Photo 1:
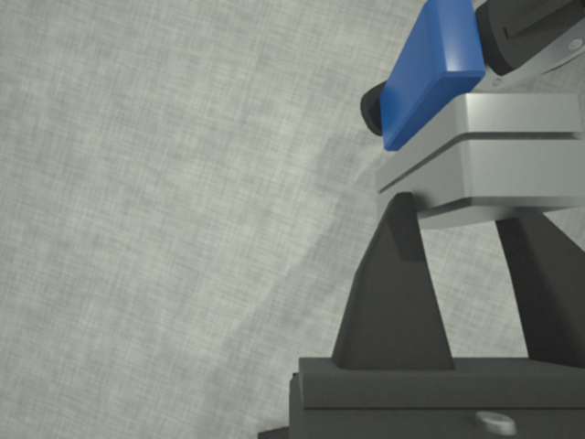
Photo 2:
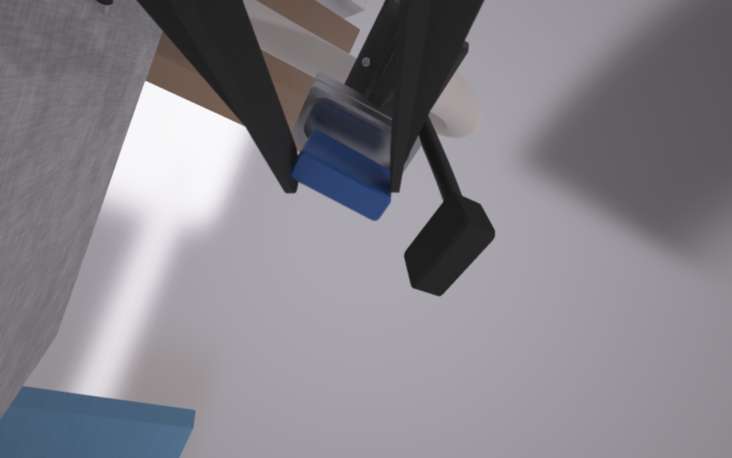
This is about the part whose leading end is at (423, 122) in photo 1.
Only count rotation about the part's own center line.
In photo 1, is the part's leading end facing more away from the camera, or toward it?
Toward
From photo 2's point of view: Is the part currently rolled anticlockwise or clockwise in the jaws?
Clockwise
